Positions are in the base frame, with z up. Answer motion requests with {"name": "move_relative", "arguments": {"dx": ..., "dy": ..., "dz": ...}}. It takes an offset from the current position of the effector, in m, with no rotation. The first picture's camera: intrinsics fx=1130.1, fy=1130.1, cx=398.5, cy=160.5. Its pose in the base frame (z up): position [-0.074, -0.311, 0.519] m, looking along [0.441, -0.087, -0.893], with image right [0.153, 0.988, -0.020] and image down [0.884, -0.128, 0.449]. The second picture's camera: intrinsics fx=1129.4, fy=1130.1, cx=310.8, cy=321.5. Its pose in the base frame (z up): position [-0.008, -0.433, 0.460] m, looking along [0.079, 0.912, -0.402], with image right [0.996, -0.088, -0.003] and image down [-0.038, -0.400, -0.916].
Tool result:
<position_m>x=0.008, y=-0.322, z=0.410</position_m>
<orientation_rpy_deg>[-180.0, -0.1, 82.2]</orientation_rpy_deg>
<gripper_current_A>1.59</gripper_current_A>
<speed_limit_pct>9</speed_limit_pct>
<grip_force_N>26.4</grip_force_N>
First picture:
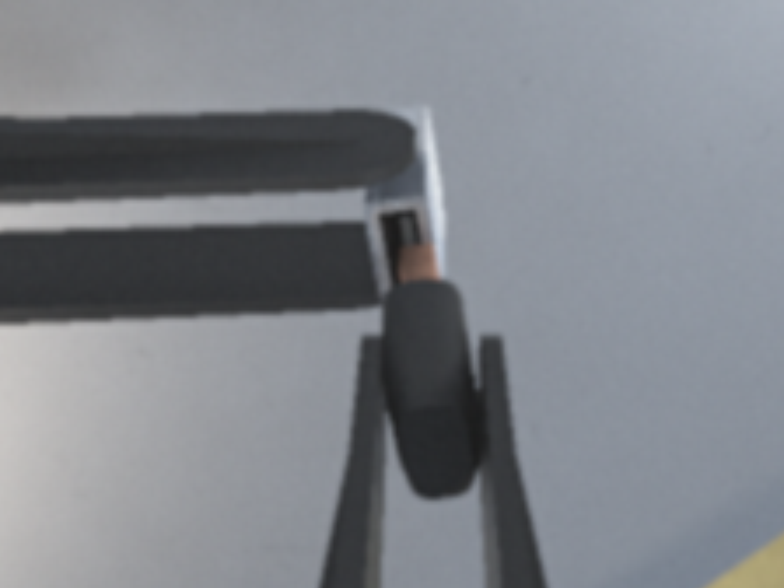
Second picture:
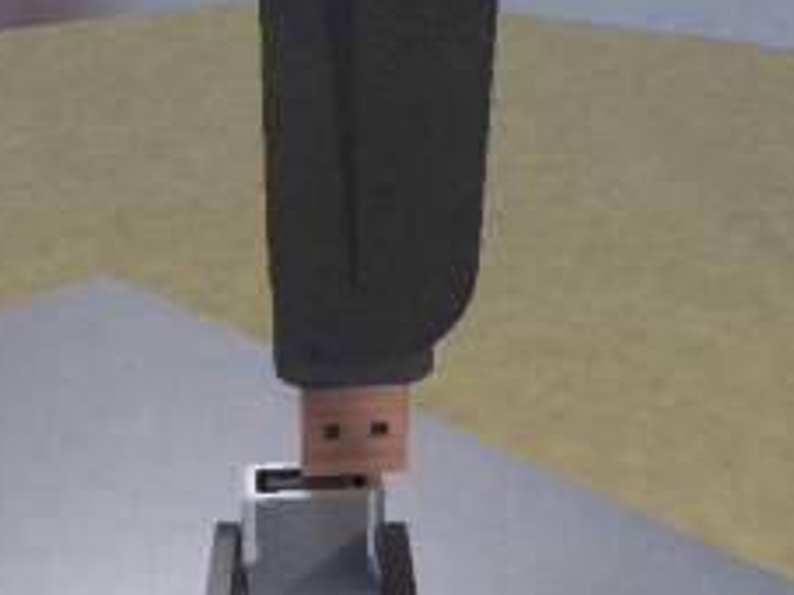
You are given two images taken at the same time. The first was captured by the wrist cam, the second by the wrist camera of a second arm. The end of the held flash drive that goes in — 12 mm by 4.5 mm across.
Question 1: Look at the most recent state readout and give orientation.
[-180.0, -0.1, 82.2]

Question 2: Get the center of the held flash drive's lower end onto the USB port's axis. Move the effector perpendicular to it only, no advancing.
{"name": "move_relative", "arguments": {"dx": -0.005, "dy": -0.002, "dz": 0.000}}
